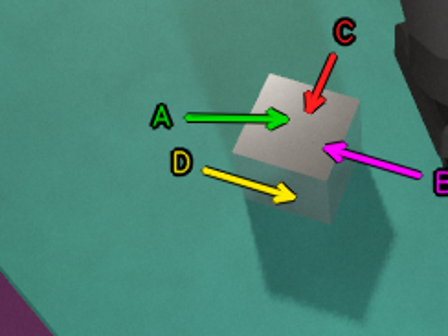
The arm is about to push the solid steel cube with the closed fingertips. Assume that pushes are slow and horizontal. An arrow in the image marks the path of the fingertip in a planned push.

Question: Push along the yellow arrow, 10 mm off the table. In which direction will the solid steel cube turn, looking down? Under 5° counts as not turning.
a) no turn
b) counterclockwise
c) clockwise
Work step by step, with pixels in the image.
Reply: The push goes from (205, 170) to (292, 197).
In the image, it goes mostly right.
The center of mass is at (300, 150). Projected to the push's height, it's at (303, 165).
The push's line passes below the center of mass.
Pushing right, below the center of mass, turns it counterclockwise.
Answer: b
